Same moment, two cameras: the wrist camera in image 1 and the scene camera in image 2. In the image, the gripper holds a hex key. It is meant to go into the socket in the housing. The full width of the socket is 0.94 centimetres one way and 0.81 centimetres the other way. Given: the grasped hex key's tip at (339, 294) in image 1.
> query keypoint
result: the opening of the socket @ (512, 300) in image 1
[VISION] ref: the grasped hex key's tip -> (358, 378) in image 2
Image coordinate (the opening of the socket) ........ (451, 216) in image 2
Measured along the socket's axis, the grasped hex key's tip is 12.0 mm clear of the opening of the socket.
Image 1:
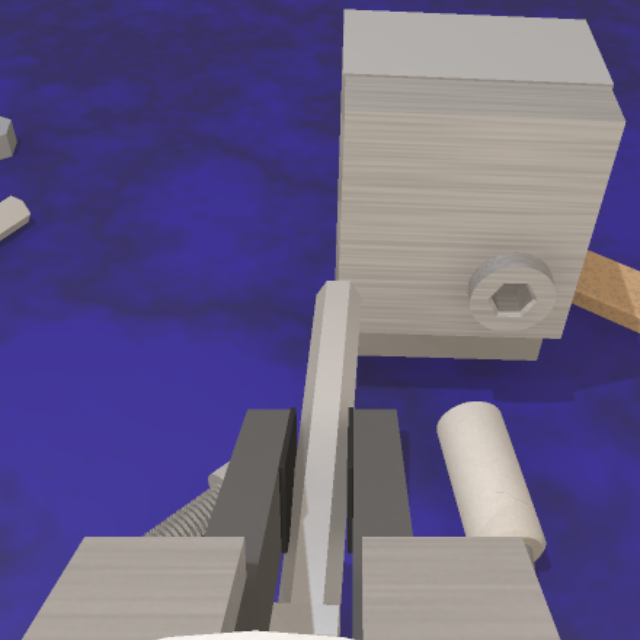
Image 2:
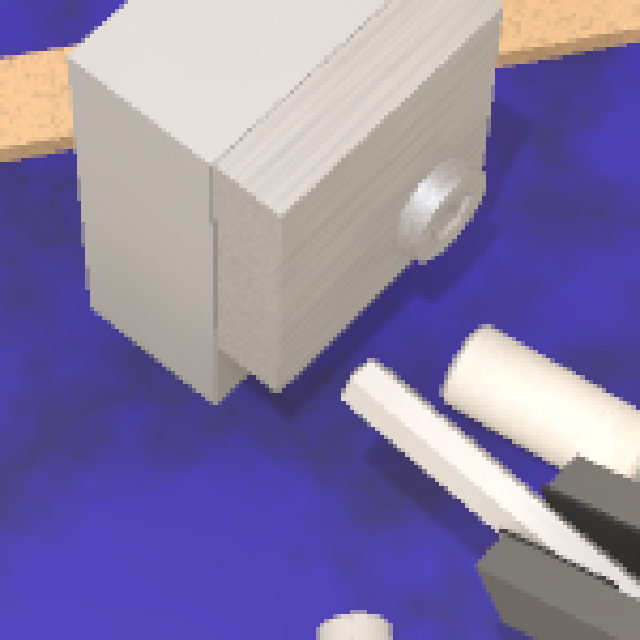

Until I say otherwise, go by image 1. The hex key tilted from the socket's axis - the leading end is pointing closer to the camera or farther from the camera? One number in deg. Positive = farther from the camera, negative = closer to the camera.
1
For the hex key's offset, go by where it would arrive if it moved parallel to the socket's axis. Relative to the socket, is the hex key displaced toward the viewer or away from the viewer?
Toward the viewer
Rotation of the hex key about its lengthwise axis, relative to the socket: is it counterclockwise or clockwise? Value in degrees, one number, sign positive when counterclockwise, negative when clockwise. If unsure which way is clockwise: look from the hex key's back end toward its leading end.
2
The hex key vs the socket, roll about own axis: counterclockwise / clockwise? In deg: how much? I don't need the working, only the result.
Counterclockwise, 2 degrees
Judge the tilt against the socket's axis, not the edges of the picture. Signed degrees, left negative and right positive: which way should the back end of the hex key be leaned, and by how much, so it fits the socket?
+3°
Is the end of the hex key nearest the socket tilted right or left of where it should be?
right
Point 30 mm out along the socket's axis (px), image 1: (532, 400)
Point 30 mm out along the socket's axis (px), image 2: (589, 319)
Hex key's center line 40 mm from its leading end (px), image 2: (544, 536)
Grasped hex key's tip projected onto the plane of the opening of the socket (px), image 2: (302, 335)
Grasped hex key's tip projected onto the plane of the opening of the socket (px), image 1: (339, 257)
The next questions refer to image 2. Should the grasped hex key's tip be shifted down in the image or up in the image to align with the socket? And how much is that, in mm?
Up, 30 mm
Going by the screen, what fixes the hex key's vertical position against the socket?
Bring it higher
